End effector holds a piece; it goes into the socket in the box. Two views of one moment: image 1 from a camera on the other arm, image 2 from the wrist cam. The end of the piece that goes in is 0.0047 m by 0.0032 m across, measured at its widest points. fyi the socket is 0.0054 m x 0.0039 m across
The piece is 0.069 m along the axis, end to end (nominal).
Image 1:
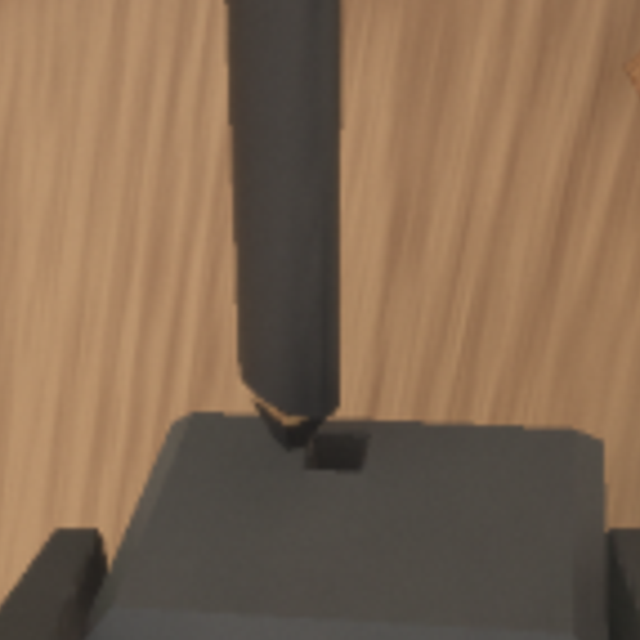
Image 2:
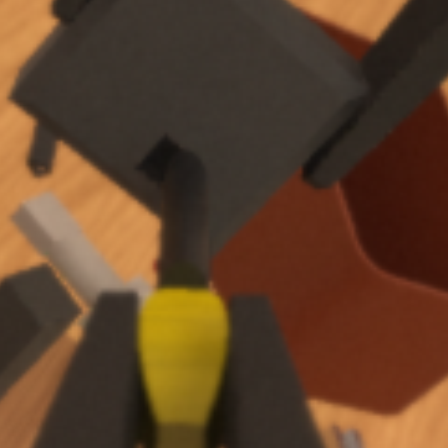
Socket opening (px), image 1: [337, 449]
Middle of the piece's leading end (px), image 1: [289, 442]
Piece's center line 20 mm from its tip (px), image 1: [285, 185]
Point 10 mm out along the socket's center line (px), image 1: [334, 325]
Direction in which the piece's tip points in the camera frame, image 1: [-0.01, 0.82, 0.58]
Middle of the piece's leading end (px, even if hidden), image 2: [185, 179]
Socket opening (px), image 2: [163, 161]
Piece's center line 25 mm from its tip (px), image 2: [184, 249]
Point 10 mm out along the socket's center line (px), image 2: [161, 190]
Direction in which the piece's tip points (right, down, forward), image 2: [0.01, -0.39, 0.92]
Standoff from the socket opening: 1 mm
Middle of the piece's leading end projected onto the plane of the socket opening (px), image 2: [185, 178]
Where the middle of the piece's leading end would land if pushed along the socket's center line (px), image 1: [289, 448]
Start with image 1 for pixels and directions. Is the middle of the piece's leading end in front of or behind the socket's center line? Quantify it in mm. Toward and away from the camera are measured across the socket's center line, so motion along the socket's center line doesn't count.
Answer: 0 mm
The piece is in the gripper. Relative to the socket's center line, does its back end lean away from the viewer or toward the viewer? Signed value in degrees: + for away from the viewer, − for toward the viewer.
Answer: -2.4
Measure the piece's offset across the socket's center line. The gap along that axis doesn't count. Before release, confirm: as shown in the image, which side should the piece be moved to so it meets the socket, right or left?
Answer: Right
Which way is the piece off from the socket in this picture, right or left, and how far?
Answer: Left, 3 mm
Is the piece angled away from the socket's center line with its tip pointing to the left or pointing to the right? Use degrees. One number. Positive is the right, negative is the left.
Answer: -1.3
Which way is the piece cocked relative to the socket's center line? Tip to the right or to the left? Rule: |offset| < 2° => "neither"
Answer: neither
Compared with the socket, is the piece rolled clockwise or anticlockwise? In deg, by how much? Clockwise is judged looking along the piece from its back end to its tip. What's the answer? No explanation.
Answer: Anticlockwise, 39.5°
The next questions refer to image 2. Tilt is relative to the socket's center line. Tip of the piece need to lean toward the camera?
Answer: Yes
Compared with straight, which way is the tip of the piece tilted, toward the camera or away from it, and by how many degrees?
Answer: Away from the camera, 2.8°
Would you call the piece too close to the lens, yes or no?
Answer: No
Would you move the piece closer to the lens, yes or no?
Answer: Yes
